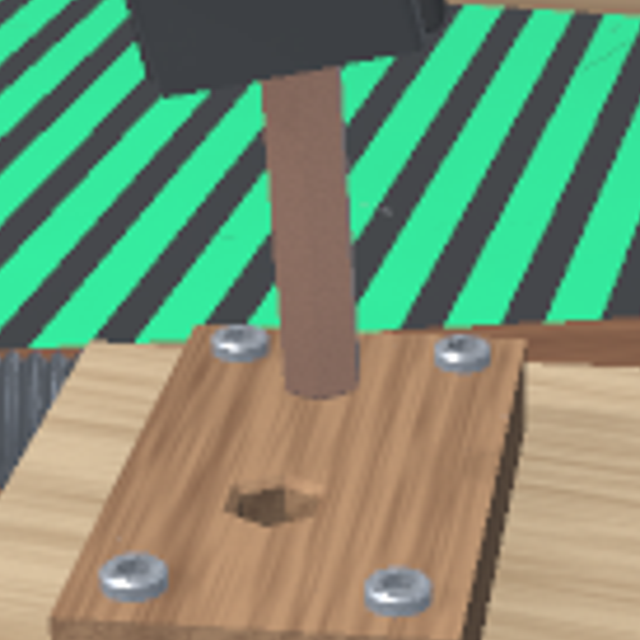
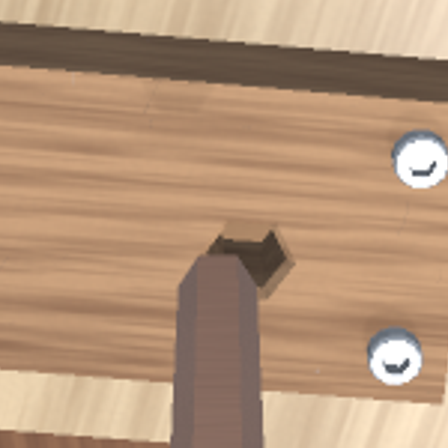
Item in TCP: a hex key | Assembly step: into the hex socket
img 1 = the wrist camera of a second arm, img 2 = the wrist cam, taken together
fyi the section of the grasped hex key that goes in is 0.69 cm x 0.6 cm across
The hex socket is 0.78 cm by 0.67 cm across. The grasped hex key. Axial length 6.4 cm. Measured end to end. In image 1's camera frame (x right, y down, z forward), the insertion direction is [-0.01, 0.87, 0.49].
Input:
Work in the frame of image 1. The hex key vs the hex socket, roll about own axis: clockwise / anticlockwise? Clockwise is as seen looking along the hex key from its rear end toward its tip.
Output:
Anticlockwise
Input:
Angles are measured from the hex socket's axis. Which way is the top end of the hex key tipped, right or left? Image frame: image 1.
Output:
It's tipped left.
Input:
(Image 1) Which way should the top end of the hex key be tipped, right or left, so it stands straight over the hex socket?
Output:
It should be tipped right.
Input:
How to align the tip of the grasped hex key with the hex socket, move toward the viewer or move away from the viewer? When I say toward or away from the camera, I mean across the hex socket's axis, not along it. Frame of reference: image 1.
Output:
Toward
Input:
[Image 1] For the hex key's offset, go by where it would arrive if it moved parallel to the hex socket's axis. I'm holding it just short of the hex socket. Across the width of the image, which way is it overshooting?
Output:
To the right.
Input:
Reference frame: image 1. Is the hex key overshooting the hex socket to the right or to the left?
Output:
right
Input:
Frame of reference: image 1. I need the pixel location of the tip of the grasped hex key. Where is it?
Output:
(323, 384)
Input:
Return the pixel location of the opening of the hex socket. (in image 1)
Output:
(276, 499)
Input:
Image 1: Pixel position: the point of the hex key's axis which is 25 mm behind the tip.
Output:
(302, 95)
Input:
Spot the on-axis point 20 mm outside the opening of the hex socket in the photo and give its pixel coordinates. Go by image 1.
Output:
(266, 278)
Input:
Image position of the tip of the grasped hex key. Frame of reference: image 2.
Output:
(217, 283)
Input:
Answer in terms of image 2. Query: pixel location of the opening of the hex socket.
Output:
(246, 259)
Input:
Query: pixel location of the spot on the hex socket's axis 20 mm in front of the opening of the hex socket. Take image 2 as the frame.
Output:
(248, 409)
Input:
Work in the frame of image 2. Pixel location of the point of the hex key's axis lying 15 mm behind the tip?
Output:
(217, 410)
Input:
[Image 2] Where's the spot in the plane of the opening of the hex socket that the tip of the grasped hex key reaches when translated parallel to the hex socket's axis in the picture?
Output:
(218, 222)
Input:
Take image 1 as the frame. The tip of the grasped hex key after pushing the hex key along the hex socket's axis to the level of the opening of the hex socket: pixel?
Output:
(326, 485)
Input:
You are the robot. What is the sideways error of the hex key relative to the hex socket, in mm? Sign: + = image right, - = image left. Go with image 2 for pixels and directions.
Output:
-3 mm
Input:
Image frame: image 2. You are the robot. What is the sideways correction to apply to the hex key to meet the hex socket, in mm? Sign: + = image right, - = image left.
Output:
+3 mm
